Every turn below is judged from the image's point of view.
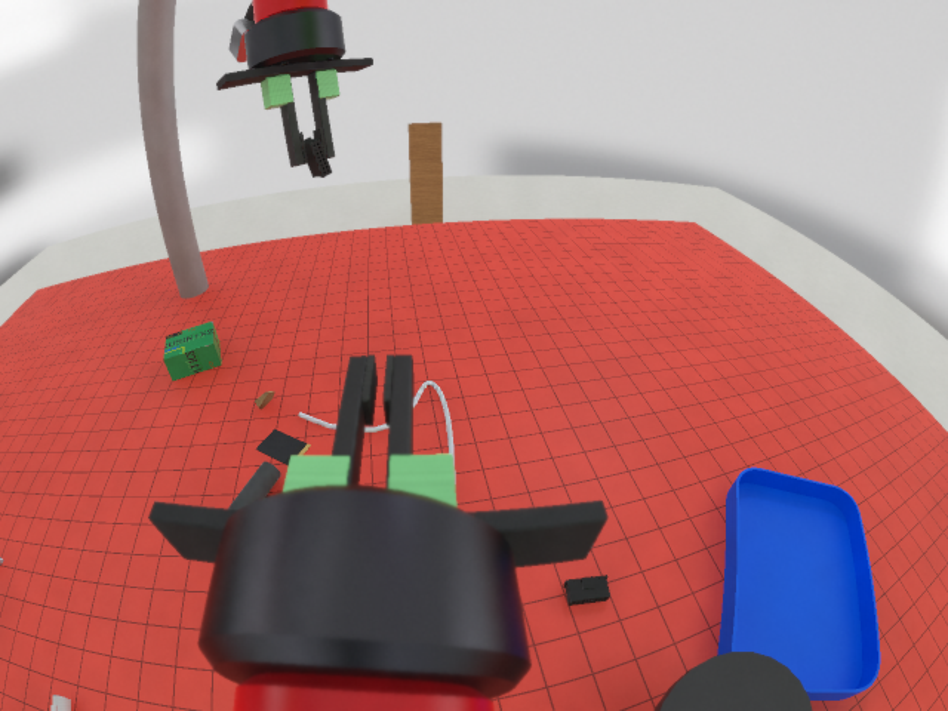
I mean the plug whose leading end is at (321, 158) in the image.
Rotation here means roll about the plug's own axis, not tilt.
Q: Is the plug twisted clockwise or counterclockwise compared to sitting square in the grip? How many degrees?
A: 16 degrees counterclockwise
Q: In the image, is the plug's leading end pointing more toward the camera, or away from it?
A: toward
